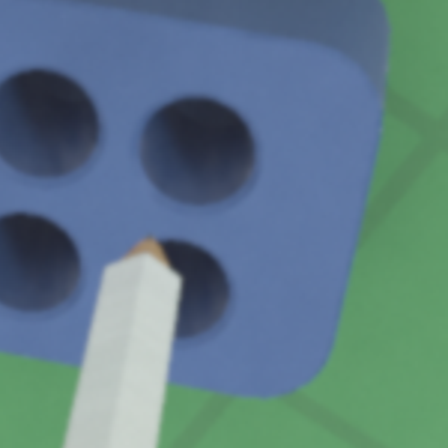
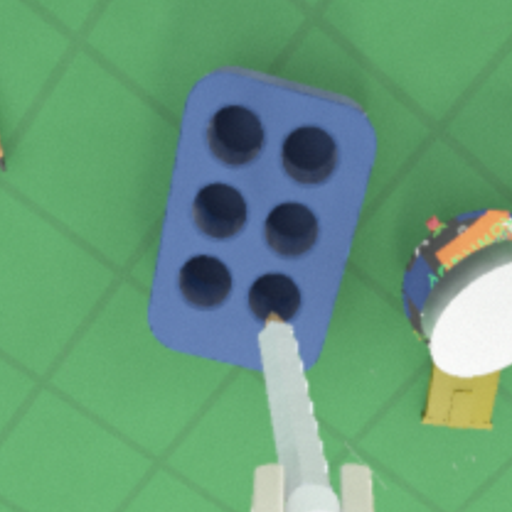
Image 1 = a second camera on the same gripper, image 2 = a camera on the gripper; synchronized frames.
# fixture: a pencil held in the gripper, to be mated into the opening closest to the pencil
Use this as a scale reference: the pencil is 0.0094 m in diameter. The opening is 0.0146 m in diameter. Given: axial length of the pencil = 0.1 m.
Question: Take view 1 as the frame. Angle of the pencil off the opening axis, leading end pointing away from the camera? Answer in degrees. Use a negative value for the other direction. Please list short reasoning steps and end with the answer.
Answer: If it were straight, the pencil would be seen about 28° from end-on
It's seen about 21° from end-on
Its back end leans 28 - 21 = 7° nearer to the camera, so its leading end points further from the camera
Answer: 7
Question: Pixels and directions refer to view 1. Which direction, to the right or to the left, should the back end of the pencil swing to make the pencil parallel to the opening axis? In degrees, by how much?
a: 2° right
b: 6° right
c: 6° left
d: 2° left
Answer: d
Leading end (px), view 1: x=150, y=238
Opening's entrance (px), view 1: x=196, y=155
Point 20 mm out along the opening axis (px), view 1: x=176, y=229
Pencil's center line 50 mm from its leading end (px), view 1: x=114, y=428
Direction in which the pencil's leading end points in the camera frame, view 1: [0.11, -0.51, 0.85]
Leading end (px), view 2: x=272, y=313
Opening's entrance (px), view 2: x=274, y=299
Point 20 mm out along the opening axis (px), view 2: x=272, y=321
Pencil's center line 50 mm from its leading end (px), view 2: x=290, y=401
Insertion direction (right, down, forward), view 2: [-0.01, -0.46, 0.89]
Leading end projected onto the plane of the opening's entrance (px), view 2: x=274, y=289
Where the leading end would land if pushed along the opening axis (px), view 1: x=173, y=155
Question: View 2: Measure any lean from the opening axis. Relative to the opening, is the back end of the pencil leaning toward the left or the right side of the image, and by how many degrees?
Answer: Toward the right side, 6 degrees
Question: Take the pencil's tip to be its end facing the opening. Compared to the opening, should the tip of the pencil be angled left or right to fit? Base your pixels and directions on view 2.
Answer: Right.
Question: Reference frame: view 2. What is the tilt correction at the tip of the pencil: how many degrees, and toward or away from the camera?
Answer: 4° away from the camera
